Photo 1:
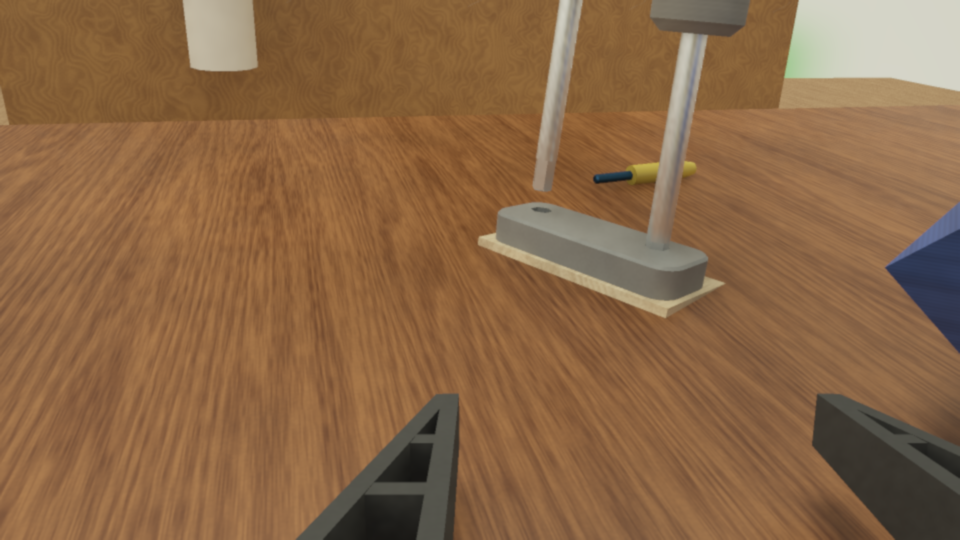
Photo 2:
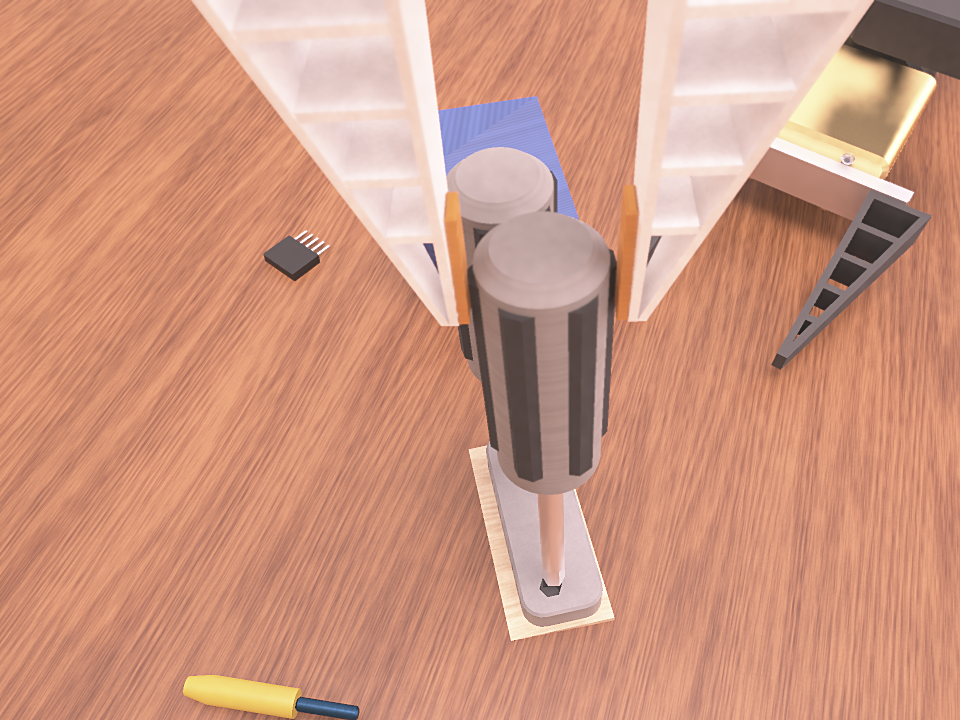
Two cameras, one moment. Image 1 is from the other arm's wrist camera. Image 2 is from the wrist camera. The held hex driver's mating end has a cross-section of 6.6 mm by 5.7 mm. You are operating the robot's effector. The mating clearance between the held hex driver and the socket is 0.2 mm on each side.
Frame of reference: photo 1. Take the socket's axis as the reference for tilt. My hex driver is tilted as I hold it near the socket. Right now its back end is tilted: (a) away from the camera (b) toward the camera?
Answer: b

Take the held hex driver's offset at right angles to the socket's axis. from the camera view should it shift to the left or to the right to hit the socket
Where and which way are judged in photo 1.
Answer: to the right

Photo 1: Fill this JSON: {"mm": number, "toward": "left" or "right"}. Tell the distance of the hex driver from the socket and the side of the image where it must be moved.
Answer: {"mm": 1, "toward": "right"}

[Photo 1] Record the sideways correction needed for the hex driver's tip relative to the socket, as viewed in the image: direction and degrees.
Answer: Right, 2°

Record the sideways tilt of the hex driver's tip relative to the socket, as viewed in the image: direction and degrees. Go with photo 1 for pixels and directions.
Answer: Left, 2°
